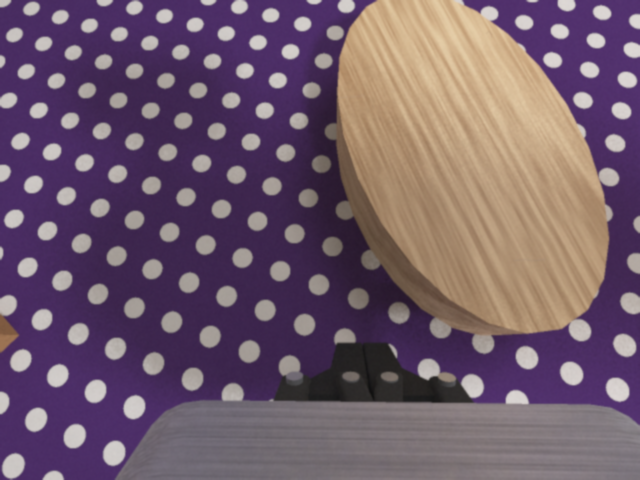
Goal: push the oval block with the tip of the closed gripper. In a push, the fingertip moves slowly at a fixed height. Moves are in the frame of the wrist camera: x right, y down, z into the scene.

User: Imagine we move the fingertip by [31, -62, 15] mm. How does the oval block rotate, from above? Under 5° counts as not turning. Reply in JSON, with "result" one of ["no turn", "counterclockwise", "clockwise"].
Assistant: {"result": "no turn"}
